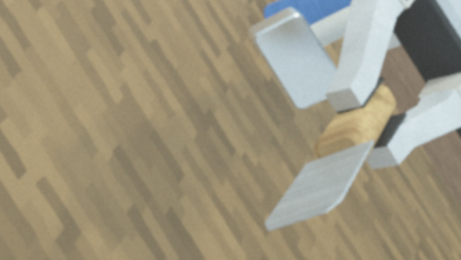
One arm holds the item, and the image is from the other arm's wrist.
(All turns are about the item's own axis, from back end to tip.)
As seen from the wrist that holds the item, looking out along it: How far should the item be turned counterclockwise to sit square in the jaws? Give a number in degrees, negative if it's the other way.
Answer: 3
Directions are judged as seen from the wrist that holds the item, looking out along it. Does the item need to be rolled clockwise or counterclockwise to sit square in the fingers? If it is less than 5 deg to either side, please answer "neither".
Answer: neither
